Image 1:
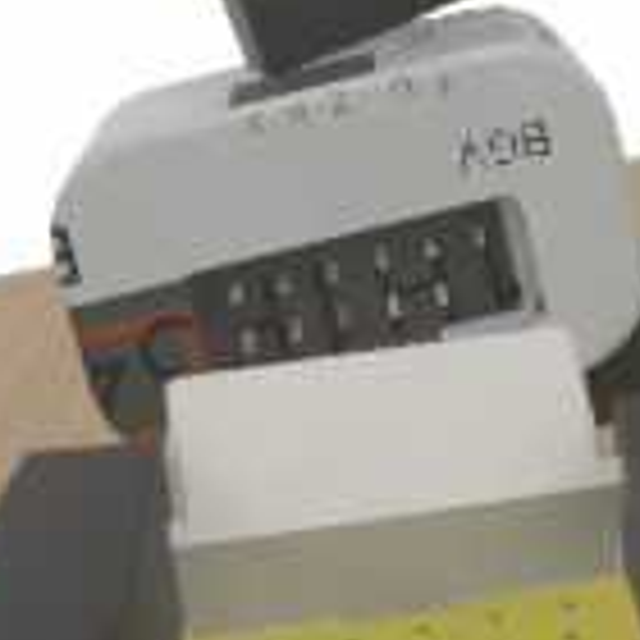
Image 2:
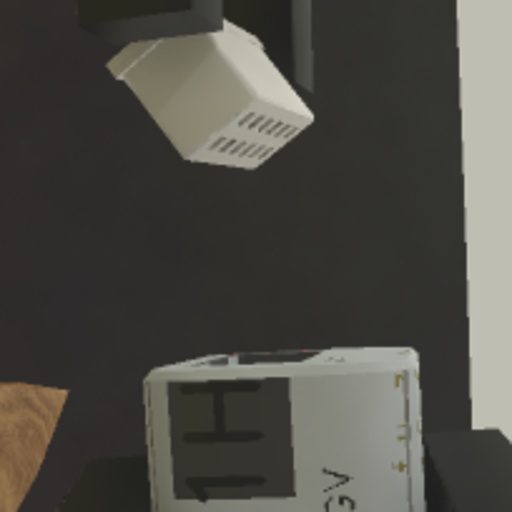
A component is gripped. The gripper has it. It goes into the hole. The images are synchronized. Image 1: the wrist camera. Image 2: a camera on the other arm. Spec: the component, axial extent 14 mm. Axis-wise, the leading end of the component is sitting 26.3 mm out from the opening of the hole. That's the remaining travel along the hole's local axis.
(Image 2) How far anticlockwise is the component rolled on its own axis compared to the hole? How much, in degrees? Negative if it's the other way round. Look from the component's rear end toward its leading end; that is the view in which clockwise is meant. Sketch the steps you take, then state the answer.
Across its leading end, its midline runs from [221, 166] to [291, 108]
Matched to the hole, that would run from [219, 165] to [292, 109]
So it's rolled about 9° clockwise
=> -9
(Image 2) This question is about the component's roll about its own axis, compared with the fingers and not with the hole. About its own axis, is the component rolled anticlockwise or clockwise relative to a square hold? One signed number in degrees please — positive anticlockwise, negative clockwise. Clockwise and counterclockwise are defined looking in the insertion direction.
-1
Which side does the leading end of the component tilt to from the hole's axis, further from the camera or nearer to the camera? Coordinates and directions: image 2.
Nearer
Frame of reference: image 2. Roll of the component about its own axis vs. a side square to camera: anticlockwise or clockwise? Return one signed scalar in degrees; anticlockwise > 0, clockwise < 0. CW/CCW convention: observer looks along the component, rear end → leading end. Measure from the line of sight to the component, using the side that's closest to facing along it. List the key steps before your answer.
Across its leading end, its midline runs from [221, 166] to [291, 108]
Square to the camera, that would run from [219, 165] to [292, 109]
So it's rolled about 10° clockwise
=> -10
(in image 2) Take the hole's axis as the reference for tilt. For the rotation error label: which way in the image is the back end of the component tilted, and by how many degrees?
Left, 34°
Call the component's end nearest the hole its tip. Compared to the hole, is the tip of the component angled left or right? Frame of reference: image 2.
Right.
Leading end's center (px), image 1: [371, 397]
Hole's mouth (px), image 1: [364, 299]
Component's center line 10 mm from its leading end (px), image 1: [393, 513]
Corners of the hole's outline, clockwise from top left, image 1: [177, 275], [517, 191], [548, 321], [214, 404]
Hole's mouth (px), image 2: [265, 358]
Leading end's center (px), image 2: [256, 137]
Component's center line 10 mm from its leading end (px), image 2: [207, 74]
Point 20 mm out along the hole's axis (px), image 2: [258, 189]
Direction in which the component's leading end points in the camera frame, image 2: [0.61, 0.79, 0.01]
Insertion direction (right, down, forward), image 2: [0.05, 1.00, 0.04]
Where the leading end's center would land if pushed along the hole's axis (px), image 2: [265, 358]
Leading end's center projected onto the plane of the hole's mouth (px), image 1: [364, 299]
